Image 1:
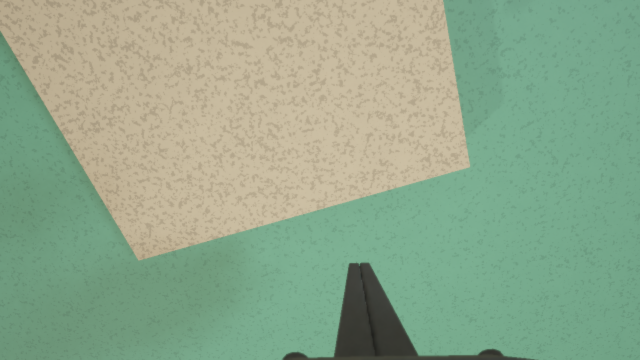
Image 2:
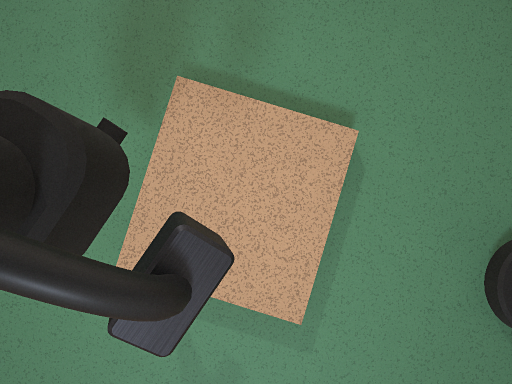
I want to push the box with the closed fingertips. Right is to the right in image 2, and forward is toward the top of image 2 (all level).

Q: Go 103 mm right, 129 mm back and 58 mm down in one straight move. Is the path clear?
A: Yes
